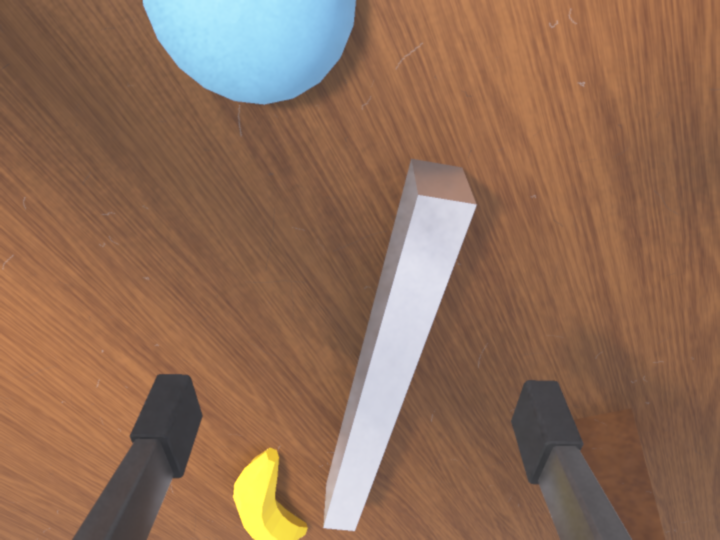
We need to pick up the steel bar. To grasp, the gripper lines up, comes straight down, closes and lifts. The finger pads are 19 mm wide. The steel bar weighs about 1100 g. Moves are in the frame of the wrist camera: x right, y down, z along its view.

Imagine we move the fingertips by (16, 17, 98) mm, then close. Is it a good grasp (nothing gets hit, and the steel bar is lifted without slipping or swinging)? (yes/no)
yes

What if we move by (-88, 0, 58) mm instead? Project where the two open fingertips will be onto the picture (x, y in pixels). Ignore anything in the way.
(45, 361) and (276, 365)

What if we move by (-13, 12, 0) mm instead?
(157, 433) and (476, 438)

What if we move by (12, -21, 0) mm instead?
(235, 331) and (554, 337)

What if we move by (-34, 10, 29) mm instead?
(135, 402) and (403, 406)
